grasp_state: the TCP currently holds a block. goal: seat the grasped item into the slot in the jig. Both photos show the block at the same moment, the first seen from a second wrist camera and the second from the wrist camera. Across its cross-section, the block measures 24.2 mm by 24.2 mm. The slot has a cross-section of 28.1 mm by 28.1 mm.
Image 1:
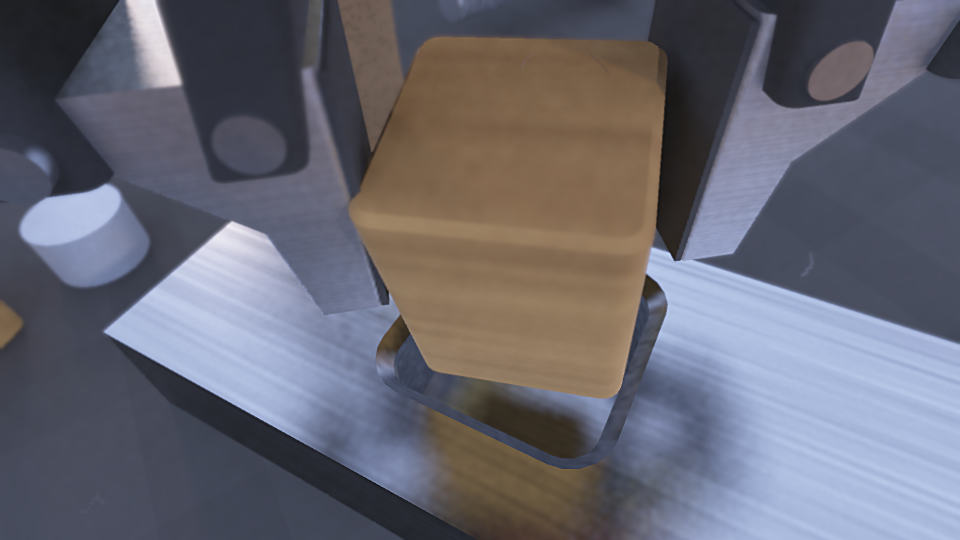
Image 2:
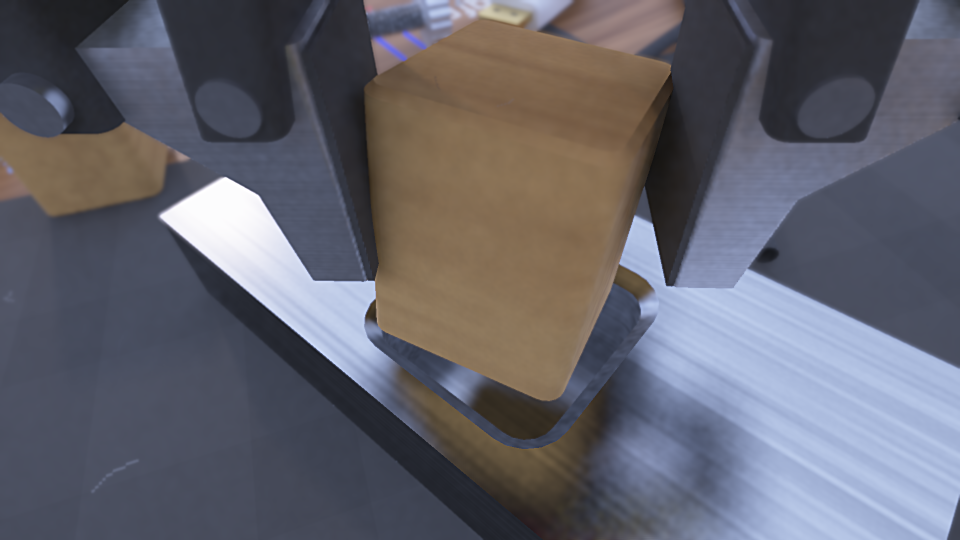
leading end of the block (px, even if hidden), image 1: (533, 301)
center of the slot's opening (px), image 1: (525, 325)
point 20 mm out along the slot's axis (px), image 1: (529, 213)
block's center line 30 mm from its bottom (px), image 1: (516, 128)
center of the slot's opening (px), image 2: (511, 308)
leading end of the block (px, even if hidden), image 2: (500, 305)
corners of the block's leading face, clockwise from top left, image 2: (463, 233), (606, 285), (550, 403), (379, 328)
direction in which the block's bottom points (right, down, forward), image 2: [-0.08, 0.75, 0.65]
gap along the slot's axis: 2.7 mm
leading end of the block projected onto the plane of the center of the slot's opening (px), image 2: (500, 317)
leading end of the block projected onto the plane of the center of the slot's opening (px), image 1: (533, 313)
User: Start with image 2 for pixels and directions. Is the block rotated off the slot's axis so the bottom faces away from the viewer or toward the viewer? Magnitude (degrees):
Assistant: toward, 7.4°
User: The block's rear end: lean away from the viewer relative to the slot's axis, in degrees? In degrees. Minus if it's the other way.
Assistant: 7.4
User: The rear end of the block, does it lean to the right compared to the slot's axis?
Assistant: yes
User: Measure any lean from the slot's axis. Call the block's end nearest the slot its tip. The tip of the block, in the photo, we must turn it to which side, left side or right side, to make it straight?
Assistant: right
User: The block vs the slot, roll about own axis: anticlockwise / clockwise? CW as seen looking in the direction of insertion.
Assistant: anticlockwise
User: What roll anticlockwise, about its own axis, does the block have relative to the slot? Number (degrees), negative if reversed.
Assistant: 14.4
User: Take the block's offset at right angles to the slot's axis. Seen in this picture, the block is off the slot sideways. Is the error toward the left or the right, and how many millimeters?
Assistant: Toward the left, 1.5 mm
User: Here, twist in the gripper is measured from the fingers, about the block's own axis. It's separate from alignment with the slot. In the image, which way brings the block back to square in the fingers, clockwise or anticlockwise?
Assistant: anticlockwise
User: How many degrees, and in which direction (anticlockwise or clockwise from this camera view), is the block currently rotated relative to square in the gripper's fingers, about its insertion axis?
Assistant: 22.3°, clockwise
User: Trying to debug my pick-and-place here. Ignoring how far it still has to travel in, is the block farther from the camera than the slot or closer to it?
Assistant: Closer
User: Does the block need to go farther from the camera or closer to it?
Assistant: Farther from the camera, by 1.6 mm.
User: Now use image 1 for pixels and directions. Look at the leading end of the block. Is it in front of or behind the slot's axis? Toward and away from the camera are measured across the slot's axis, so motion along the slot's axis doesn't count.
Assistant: behind
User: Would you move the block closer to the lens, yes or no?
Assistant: Yes
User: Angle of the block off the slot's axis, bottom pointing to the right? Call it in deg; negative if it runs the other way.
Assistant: 4.4
